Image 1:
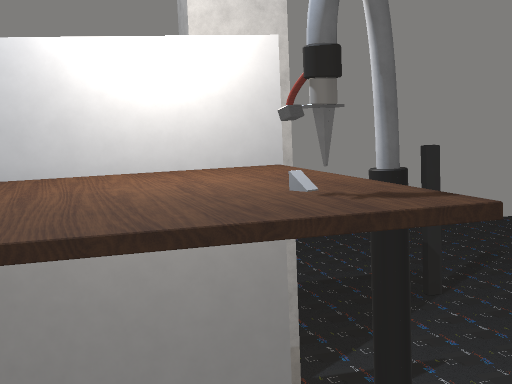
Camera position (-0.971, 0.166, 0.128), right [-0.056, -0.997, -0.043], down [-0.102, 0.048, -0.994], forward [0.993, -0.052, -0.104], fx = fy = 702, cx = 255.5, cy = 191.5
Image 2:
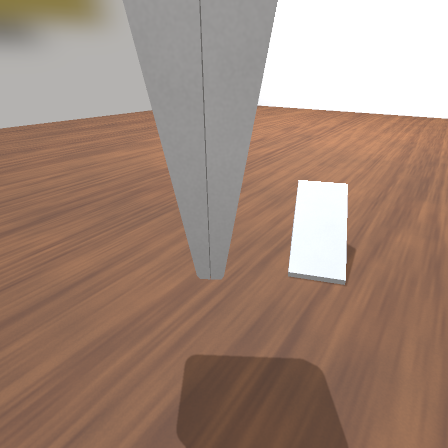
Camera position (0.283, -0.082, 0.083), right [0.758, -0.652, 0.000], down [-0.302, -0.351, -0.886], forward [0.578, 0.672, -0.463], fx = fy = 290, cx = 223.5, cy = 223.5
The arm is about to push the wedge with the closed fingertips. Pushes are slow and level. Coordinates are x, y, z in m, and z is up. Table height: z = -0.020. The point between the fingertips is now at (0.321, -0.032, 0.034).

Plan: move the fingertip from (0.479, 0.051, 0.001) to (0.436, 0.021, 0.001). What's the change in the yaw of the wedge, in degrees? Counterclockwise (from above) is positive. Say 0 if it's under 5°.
13
